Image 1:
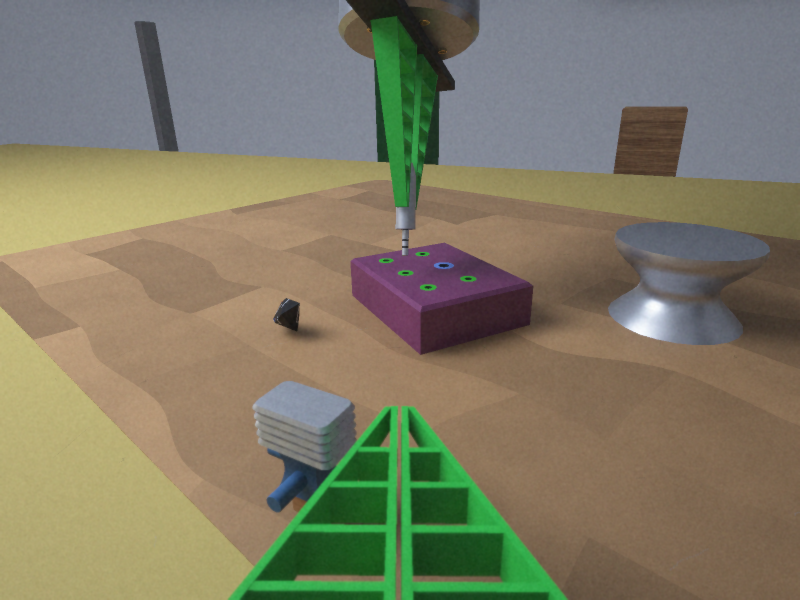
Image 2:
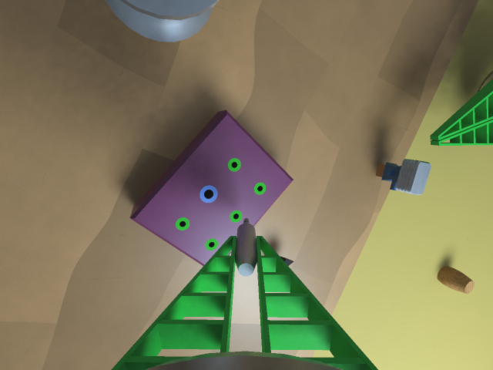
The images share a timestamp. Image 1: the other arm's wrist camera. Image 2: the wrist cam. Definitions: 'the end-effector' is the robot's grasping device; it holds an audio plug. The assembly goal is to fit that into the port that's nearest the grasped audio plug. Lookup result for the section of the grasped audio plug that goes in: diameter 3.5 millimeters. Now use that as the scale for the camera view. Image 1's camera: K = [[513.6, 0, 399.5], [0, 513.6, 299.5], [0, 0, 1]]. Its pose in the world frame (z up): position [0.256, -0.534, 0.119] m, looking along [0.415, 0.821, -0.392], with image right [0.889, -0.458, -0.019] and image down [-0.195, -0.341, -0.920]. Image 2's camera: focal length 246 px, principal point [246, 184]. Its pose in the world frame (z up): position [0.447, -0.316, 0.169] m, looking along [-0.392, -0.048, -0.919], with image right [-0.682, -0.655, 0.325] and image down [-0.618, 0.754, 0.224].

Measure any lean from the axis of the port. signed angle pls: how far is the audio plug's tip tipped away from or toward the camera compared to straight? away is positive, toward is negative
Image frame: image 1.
-20°
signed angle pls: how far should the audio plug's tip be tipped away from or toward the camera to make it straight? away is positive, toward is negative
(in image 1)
+20°
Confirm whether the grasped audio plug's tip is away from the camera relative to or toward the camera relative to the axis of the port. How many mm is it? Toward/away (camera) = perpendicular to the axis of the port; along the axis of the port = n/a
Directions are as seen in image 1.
toward, 3.6 mm
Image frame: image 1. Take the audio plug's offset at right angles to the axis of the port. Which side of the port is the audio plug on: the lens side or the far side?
the lens side
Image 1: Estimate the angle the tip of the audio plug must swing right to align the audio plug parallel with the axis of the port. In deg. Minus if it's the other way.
2
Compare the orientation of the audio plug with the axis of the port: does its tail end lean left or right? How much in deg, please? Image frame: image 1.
right, 2°
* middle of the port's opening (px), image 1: [405, 273]
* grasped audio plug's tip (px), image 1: [405, 256]
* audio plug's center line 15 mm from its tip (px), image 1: [405, 227]
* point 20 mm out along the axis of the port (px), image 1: [405, 237]
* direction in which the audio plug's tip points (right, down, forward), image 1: [-0.01, 1.00, 0.06]
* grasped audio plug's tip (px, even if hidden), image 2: [246, 220]
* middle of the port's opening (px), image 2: [236, 216]
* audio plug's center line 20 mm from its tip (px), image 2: [246, 236]
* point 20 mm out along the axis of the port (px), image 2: [245, 228]
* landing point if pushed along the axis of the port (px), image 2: [241, 214]
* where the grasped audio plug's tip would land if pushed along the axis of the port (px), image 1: [405, 275]
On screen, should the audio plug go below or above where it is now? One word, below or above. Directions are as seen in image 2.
below
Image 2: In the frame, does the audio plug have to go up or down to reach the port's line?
It has to go down in the frame.
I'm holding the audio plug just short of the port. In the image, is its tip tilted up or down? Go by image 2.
Up
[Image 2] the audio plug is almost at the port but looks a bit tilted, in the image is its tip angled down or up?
its tip is angled up.
